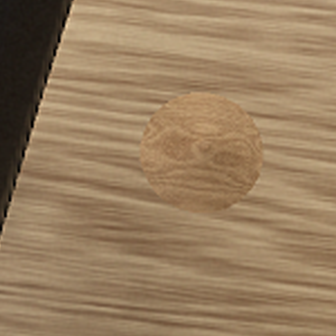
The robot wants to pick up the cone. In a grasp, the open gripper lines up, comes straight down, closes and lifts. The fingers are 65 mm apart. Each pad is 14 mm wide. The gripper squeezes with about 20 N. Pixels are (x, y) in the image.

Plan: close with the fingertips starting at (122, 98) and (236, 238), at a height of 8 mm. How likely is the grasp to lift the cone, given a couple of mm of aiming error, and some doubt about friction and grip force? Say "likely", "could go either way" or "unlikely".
unlikely
